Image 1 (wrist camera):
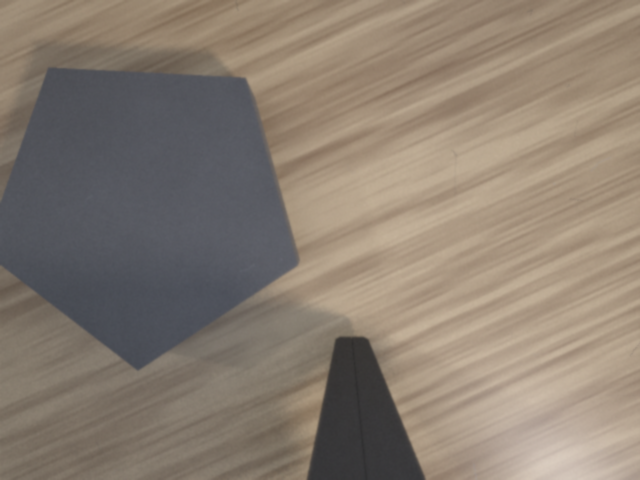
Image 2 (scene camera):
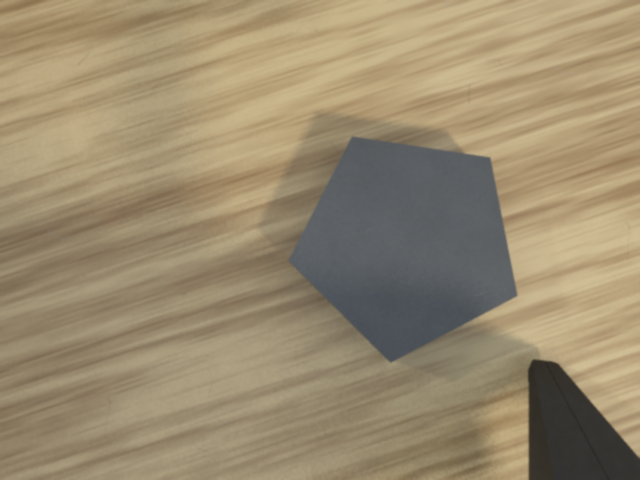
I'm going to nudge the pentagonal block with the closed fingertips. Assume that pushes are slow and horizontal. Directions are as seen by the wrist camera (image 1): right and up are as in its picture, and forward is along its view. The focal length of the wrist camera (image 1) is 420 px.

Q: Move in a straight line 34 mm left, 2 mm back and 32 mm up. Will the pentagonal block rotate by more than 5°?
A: Yes.

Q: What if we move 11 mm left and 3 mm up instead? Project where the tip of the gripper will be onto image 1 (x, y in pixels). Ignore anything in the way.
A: (307, 328)

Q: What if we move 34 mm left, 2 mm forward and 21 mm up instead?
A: (220, 261)
